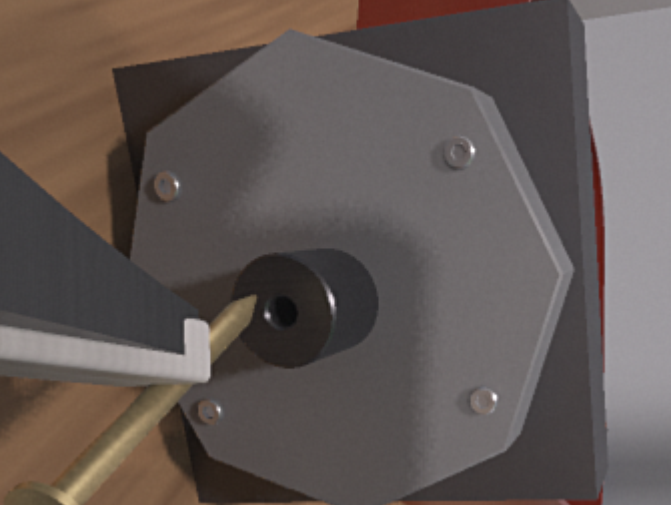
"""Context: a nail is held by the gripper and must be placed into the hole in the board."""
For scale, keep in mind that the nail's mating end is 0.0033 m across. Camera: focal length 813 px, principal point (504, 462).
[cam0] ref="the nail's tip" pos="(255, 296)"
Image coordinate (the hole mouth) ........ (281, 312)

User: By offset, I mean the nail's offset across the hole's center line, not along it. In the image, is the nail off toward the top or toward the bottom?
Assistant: Top
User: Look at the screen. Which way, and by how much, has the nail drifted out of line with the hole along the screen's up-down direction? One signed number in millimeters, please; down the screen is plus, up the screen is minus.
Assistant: -3 mm
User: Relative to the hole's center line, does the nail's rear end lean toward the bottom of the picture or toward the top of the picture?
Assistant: down
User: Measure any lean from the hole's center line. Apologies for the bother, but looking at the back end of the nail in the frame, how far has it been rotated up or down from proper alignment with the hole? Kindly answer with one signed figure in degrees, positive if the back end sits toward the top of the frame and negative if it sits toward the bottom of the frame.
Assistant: -20°
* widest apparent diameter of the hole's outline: 32 px
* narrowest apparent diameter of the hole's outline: 28 px
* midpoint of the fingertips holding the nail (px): (166, 456)
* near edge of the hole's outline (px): (295, 309)
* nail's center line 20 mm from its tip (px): (182, 373)
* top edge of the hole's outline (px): (277, 296)
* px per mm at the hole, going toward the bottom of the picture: 7.2
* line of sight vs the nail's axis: 37 degrees
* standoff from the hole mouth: 7 mm
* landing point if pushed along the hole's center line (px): (280, 291)
